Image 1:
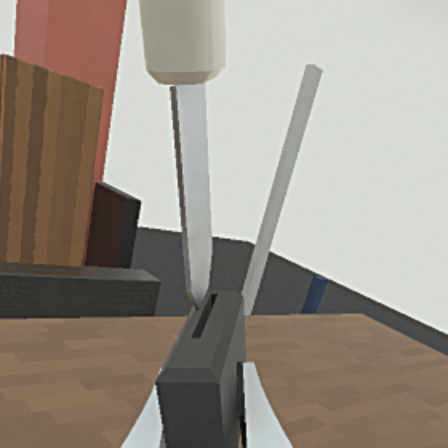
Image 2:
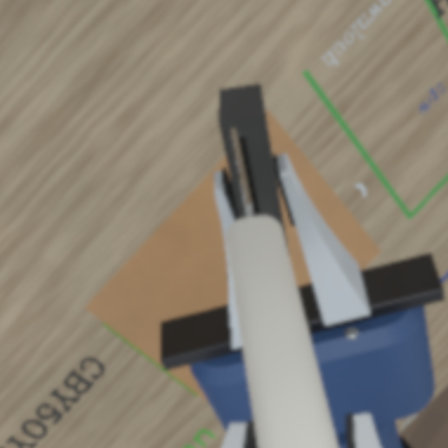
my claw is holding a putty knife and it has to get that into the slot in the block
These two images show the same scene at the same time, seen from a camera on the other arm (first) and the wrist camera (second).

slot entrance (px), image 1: x=205, y=313
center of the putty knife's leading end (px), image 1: x=202, y=297
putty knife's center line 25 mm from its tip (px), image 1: x=196, y=193
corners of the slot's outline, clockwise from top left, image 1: x=210, y=293, x=218, y=293, x=200, y=338, x=190, y=338
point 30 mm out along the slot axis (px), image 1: x=193, y=177
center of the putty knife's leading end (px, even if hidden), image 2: x=239, y=164
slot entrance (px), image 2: x=251, y=186
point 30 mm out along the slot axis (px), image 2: x=255, y=234
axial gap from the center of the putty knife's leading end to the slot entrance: 1.3 mm
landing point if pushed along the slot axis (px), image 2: x=239, y=162
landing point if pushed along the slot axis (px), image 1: x=202, y=302
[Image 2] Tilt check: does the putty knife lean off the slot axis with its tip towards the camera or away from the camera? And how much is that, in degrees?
5° towards
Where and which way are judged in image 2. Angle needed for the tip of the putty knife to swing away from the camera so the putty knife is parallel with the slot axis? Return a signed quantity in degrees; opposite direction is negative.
+5
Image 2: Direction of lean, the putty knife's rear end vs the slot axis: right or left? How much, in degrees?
4° right
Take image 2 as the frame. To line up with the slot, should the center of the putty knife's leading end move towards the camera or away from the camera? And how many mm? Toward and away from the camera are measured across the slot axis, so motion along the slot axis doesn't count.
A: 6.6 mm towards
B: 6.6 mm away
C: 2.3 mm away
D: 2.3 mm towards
B
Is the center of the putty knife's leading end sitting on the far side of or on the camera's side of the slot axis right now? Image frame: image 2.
camera's side
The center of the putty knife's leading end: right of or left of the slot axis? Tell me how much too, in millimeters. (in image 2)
2.8 mm left
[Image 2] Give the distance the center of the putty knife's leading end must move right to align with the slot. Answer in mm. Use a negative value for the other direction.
+2.8
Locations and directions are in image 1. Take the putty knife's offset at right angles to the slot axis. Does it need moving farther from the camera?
No.
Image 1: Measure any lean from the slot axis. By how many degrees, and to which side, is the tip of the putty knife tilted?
2° to the left
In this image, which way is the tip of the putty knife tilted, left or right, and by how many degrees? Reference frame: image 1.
Left, 2 degrees
